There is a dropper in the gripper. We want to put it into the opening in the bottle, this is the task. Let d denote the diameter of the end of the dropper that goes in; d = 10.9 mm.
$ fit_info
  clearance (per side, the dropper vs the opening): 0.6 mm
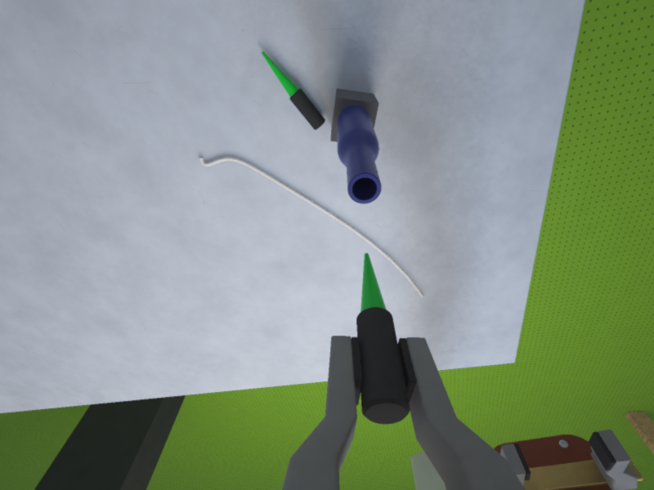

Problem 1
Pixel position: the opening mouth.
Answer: (364, 189)
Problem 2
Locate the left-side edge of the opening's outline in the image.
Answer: (352, 191)
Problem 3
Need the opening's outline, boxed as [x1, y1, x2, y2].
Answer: [352, 177, 377, 200]
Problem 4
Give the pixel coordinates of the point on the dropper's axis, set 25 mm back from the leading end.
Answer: (370, 289)
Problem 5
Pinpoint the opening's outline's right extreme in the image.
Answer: (377, 187)
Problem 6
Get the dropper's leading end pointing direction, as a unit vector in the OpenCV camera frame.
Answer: [0.03, -0.57, 0.82]
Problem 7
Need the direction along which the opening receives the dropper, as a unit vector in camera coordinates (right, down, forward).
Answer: [0.03, -0.57, 0.82]
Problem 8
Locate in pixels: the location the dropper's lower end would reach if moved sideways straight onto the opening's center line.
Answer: (367, 205)
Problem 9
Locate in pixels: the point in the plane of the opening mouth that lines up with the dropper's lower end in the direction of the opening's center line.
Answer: (364, 236)
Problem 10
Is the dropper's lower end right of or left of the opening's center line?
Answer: left
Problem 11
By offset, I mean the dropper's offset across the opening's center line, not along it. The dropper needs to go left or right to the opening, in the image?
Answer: Right
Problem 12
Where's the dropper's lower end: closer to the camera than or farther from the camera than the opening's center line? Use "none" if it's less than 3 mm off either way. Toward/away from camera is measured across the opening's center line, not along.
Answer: farther
